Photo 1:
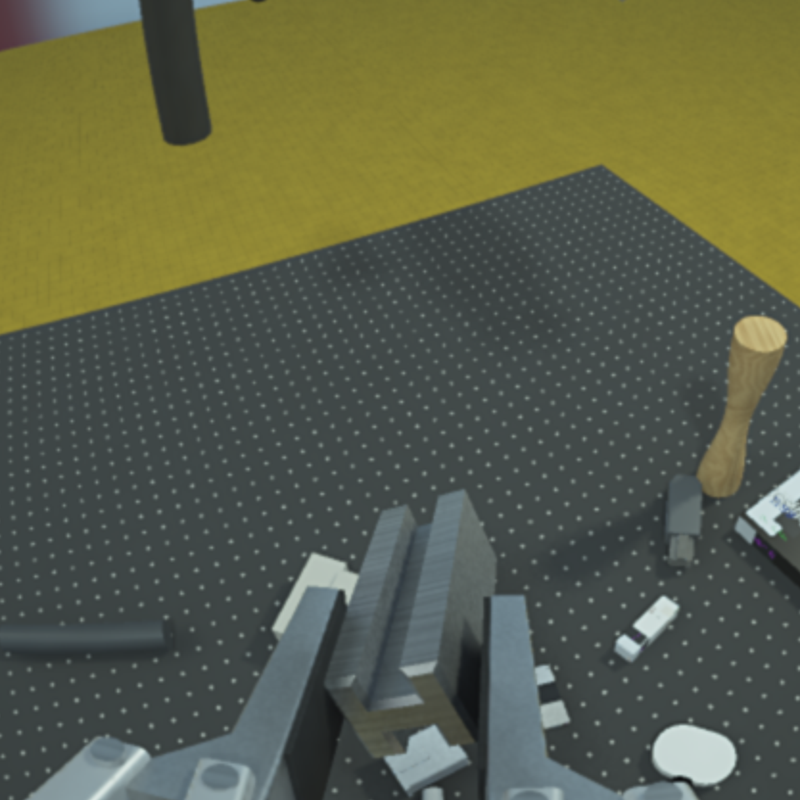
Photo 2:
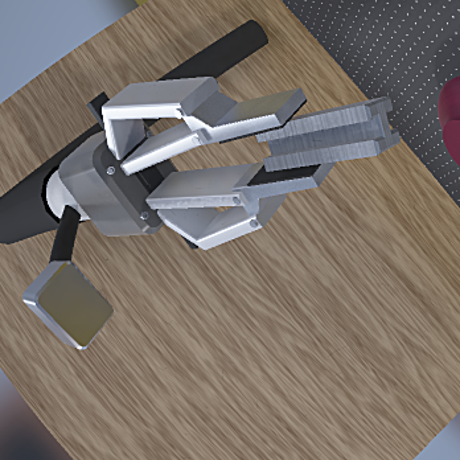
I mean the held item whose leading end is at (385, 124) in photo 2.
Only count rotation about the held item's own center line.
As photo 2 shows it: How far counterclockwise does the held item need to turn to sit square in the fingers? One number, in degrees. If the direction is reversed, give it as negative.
20
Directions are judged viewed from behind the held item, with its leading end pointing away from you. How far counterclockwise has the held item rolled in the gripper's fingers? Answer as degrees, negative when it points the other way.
20
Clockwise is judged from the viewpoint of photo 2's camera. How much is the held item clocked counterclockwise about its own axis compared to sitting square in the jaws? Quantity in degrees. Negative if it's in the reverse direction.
-20
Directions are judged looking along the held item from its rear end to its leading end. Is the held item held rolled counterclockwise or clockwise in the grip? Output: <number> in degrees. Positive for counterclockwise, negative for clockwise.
20
